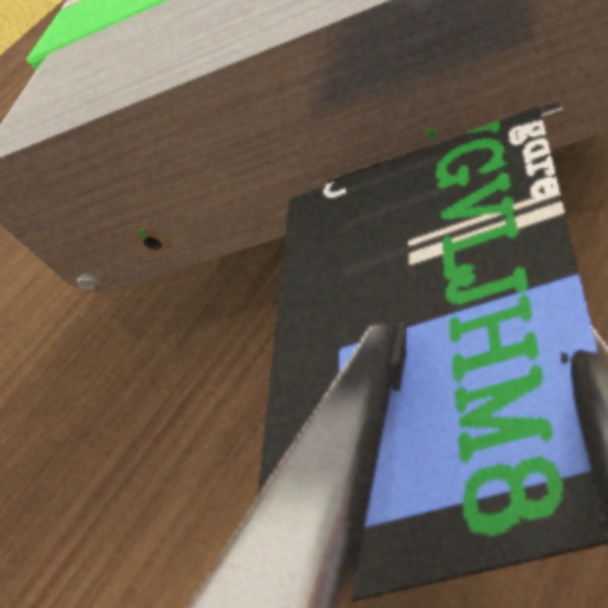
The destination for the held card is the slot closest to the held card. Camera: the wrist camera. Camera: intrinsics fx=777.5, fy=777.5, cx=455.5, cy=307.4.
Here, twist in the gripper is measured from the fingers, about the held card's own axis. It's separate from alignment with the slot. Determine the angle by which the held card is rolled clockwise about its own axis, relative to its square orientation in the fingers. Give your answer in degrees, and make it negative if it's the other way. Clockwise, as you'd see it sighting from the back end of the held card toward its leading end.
-20
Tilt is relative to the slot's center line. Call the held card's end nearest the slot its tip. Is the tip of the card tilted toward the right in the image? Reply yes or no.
no
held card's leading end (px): (409, 155)
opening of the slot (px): (439, 146)
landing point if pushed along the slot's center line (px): (412, 115)
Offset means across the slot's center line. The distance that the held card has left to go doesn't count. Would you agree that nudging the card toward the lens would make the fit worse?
Yes
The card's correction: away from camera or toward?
Away from the camera.
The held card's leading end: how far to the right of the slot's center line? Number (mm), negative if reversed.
-6
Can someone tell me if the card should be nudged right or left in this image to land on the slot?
It should be nudged right.
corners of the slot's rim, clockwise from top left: (330, 180), (555, 104), (557, 109), (333, 185)
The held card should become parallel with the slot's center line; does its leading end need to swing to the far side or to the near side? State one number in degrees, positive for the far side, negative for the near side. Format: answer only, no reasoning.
1
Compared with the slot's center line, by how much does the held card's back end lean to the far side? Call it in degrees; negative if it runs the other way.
1
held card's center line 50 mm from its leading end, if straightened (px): (396, 353)
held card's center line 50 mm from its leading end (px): (419, 356)
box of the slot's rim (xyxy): [330, 104, 557, 185]
